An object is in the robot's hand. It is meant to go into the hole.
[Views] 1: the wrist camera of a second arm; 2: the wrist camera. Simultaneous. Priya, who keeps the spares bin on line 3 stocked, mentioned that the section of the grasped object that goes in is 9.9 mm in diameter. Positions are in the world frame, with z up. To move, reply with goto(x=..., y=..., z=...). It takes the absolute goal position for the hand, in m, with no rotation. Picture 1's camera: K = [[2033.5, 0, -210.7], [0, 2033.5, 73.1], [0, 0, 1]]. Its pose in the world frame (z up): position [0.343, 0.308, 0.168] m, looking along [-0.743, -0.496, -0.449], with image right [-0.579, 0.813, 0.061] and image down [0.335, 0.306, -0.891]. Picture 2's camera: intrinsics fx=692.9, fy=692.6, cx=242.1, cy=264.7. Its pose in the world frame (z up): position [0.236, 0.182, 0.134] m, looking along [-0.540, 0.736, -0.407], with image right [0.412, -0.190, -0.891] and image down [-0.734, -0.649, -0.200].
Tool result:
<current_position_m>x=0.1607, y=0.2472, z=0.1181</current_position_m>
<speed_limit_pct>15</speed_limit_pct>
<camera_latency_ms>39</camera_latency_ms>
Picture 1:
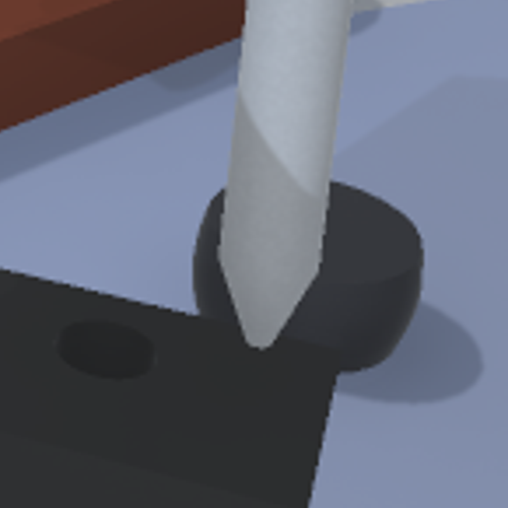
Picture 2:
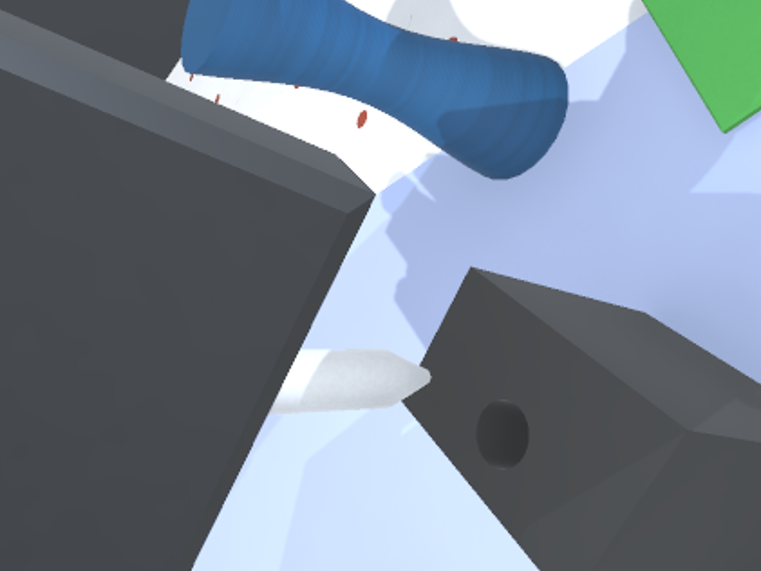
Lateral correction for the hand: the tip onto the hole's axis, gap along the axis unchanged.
goto(x=0.1650, y=0.2327, z=0.1181)

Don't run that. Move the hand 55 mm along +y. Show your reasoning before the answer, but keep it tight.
Now at x=0.1607, y=0.2472, z=0.1181
Move by x=0.0000, y=0.0550, z=0.0000
x: 0.1607 + 0.0000 = 0.1607
y: 0.2472 + 0.0550 = 0.3022
z: 0.1181 + 0.0000 = 0.1181
=> goto(x=0.1607, y=0.3022, z=0.1181)
